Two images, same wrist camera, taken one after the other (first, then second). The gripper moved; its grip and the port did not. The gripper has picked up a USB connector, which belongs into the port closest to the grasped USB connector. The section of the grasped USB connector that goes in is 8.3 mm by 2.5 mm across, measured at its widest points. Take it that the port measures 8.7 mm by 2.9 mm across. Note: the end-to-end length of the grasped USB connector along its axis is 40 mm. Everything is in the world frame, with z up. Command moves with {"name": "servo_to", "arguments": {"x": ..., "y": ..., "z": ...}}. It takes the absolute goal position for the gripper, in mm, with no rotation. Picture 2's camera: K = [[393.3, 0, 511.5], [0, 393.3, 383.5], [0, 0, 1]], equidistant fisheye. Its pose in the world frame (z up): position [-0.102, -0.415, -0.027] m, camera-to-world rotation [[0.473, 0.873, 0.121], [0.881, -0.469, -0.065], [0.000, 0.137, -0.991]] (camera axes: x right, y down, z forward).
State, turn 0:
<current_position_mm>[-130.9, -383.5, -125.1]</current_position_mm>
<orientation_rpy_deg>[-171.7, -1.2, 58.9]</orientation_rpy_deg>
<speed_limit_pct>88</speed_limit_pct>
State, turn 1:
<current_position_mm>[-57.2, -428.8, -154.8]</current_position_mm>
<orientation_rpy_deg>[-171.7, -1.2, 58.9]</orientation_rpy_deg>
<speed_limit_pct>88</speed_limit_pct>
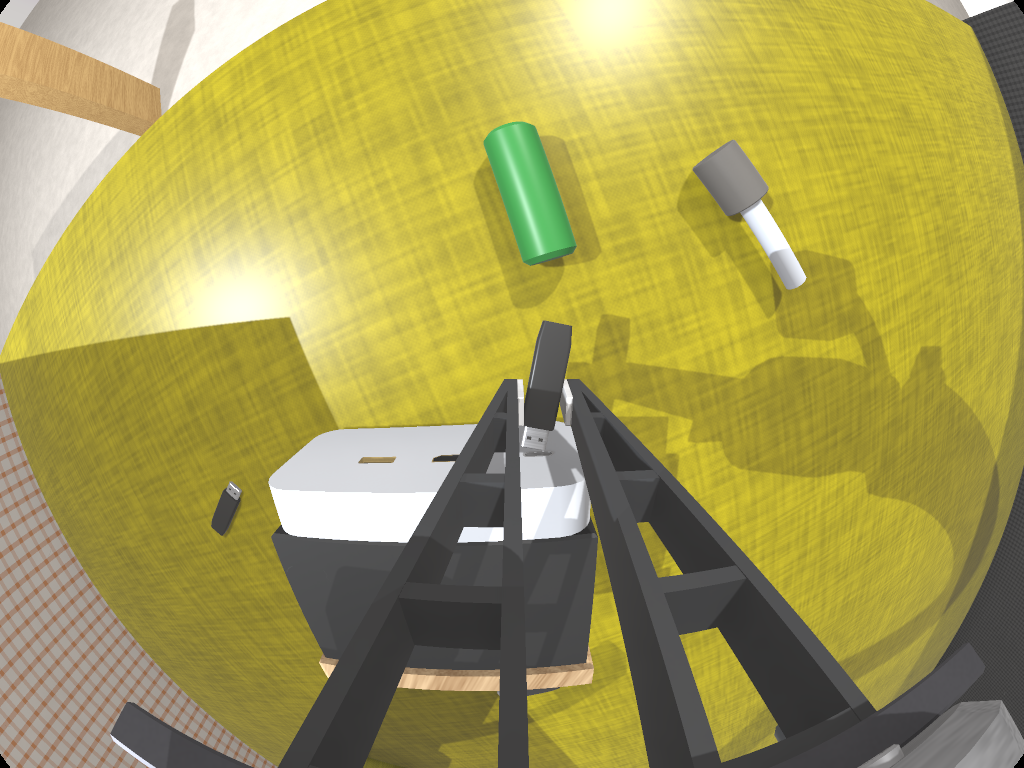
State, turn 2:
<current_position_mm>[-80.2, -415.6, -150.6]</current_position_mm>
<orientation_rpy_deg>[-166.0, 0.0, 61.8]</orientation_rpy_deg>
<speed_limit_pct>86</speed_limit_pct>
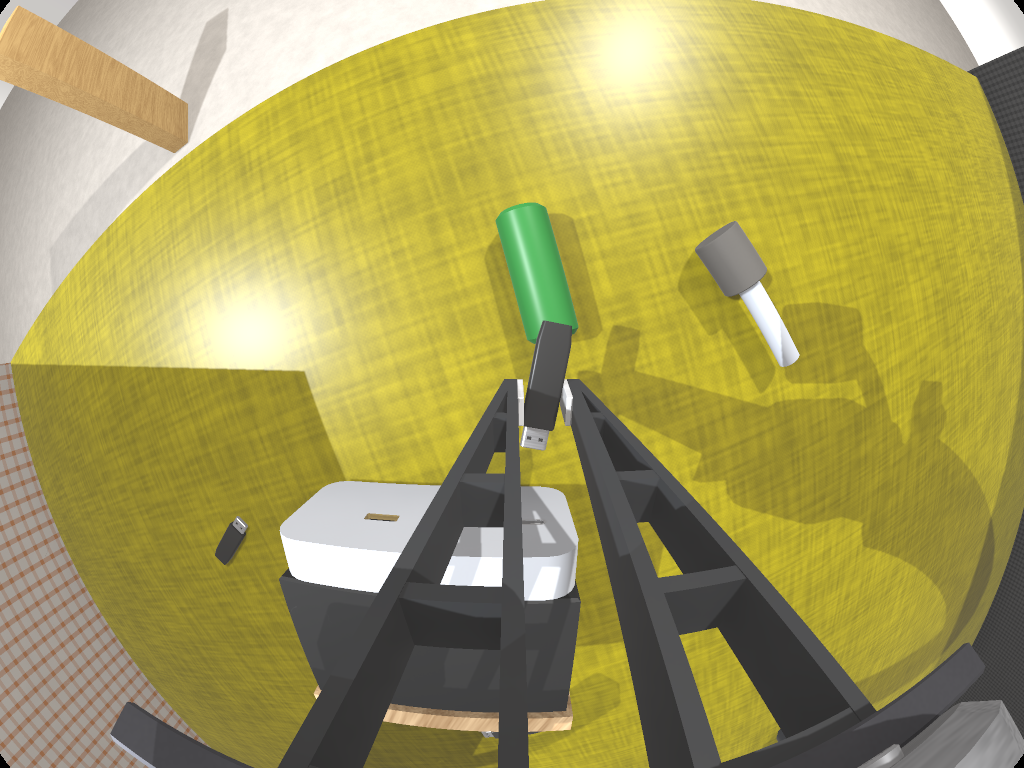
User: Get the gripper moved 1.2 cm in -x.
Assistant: {"name": "servo_to", "arguments": {"x": -92.2, "y": -415.6, "z": -150.6}}

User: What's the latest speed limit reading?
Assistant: 86%

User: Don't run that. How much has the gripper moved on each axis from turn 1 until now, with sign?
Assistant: [-23.0, 13.2, 4.2]

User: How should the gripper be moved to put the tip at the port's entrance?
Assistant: {"name": "servo_to", "arguments": {"x": -55.4, "y": -428.8, "z": -153.5}}
